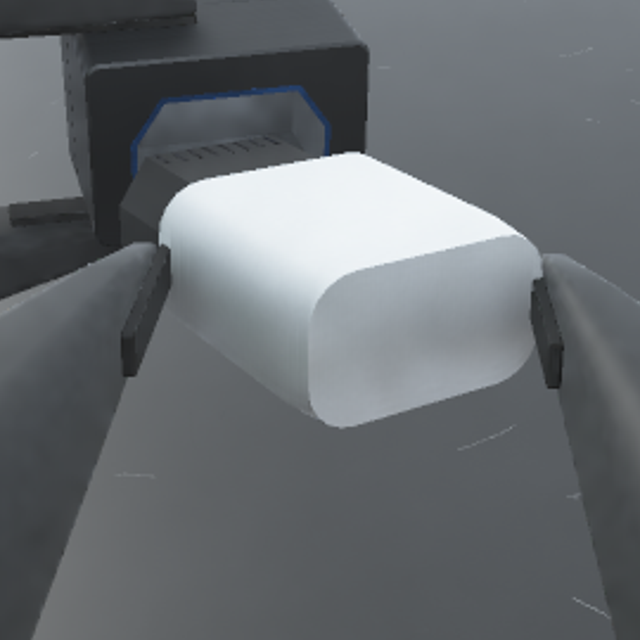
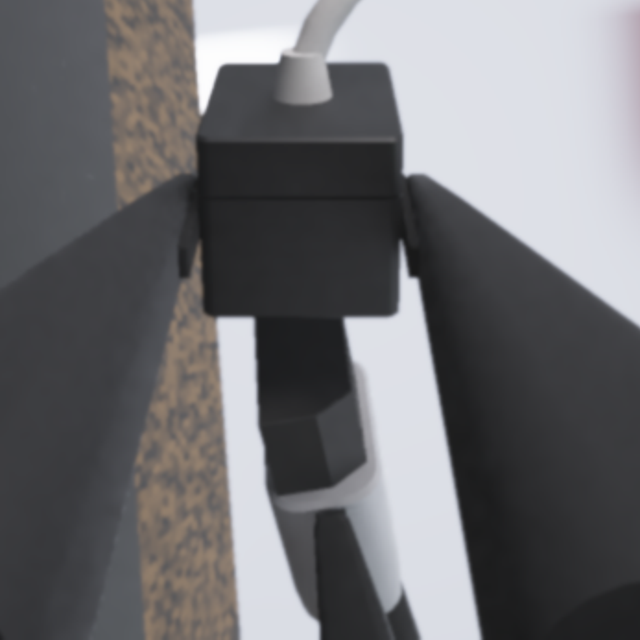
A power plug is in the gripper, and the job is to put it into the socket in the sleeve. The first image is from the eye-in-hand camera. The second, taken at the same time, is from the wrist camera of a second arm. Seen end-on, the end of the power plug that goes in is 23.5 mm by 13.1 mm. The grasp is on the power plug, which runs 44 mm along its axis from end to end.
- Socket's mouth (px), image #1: (232, 146)
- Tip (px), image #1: (210, 198)
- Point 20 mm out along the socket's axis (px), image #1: (272, 224)
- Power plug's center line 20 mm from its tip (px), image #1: (297, 250)
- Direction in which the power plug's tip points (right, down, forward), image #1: [-0.55, -0.33, 0.77]
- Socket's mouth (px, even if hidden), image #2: (302, 260)
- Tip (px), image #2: (300, 354)
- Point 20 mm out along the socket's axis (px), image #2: (303, 385)
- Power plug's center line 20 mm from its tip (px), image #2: (323, 448)
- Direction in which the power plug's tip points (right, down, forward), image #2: [-0.16, -0.78, -0.60]
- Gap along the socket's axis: 11.9 mm
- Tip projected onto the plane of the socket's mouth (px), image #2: (300, 277)
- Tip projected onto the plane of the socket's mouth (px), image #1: (189, 152)
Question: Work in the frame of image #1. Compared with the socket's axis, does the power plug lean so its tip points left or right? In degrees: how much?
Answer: Left, 18 degrees
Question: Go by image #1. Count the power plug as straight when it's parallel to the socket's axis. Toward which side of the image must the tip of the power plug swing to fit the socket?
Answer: Right
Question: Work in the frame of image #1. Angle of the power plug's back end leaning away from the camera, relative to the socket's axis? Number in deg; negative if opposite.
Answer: -3
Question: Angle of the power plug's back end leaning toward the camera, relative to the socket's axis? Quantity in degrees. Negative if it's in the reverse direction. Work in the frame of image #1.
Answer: 3
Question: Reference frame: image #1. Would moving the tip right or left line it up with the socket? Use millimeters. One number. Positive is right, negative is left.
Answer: 5.1
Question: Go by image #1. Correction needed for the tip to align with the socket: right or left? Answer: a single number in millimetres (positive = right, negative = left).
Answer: 5.1
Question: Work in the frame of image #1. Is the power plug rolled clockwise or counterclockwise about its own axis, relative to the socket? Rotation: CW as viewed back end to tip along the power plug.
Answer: Clockwise
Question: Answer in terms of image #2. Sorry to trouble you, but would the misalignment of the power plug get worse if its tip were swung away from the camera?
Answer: No
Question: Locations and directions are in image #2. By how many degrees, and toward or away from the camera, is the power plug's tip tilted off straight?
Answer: 16 degrees, toward the camera.
